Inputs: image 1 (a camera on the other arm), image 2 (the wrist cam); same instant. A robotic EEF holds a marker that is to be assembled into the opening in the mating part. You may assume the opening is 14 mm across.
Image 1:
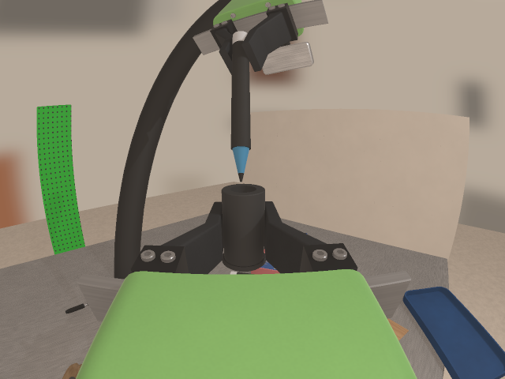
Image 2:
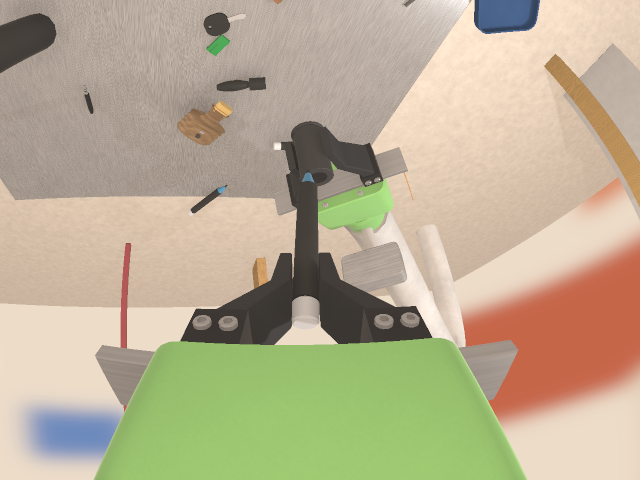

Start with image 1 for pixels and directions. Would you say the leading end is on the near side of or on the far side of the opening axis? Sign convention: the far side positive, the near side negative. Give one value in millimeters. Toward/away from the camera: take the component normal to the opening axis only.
+13.5
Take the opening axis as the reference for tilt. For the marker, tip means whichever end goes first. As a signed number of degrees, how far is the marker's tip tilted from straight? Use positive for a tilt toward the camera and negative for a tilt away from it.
+23°
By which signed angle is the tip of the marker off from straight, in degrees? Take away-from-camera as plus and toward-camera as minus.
-23°
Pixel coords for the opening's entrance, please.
[243, 188]
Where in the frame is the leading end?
[241, 181]
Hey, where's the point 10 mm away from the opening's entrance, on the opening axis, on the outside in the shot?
[243, 170]
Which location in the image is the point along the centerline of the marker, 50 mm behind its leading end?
[240, 104]
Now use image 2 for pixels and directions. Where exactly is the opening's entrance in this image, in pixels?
[317, 178]
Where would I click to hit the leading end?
[308, 170]
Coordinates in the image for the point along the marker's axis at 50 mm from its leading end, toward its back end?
[307, 222]
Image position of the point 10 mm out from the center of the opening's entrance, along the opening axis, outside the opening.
[320, 190]
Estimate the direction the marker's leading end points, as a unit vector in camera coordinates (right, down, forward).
[0.00, -0.75, 0.66]
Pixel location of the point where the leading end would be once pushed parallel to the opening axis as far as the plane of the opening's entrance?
[308, 169]
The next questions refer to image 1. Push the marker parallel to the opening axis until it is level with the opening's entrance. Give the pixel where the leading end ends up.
[241, 182]
